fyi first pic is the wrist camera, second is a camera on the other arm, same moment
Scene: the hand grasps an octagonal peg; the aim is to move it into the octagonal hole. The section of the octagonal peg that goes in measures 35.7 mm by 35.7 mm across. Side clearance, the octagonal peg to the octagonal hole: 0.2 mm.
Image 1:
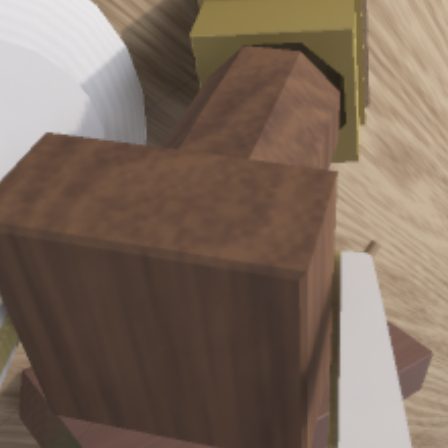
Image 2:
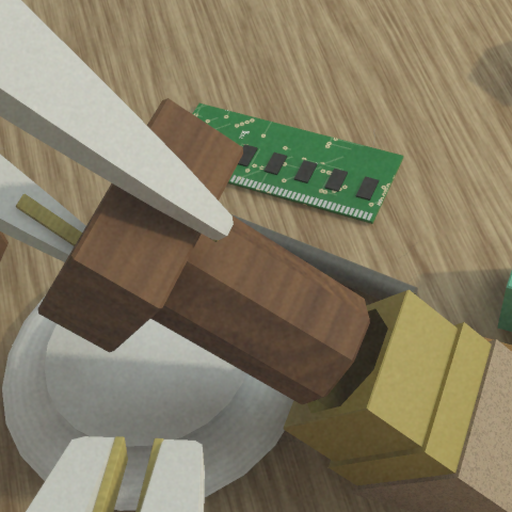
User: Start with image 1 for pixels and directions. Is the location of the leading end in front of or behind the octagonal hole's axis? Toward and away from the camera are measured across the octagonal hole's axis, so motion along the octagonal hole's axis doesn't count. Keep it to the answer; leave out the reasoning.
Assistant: In front

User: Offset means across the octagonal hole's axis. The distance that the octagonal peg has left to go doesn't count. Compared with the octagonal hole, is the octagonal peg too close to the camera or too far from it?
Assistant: Too close

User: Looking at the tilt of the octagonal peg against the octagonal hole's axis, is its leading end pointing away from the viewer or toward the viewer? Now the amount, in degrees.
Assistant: 1.9° toward

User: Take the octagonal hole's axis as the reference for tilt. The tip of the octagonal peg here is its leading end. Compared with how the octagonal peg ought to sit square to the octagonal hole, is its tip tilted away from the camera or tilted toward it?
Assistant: Toward it
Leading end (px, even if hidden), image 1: [275, 105]
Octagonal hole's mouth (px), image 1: [279, 103]
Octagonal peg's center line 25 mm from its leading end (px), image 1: [249, 159]
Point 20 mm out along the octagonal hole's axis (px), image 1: [272, 145]
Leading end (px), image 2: [336, 353]
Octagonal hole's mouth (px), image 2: [343, 360]
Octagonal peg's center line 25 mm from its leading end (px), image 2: [269, 313]
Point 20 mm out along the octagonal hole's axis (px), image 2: [295, 326]
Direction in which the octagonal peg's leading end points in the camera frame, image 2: [0.82, 0.49, 0.29]
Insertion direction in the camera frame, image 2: [0.74, 0.52, 0.43]
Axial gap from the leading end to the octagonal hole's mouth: 2.9 mm
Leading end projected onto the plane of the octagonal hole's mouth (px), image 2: [342, 358]
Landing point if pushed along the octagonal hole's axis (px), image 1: [276, 100]
